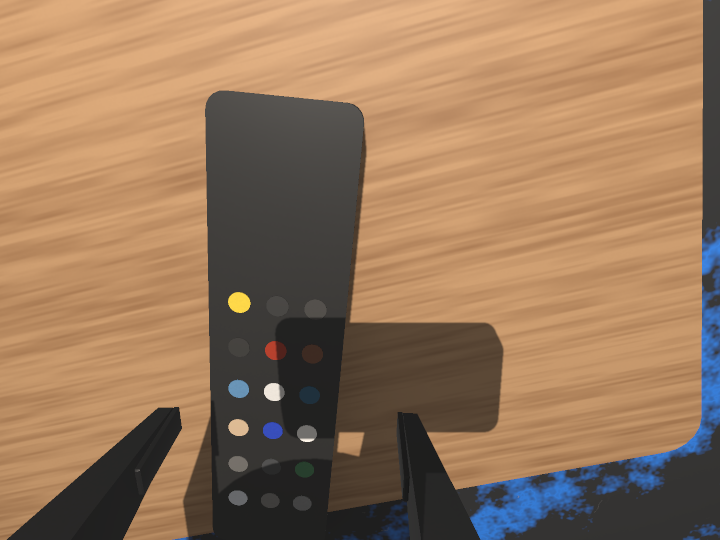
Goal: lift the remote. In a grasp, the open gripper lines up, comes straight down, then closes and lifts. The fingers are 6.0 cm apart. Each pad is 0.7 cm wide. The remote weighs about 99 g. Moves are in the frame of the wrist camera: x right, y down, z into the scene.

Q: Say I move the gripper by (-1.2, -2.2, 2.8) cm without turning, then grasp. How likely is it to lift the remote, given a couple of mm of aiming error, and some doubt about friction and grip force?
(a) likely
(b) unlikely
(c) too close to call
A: a
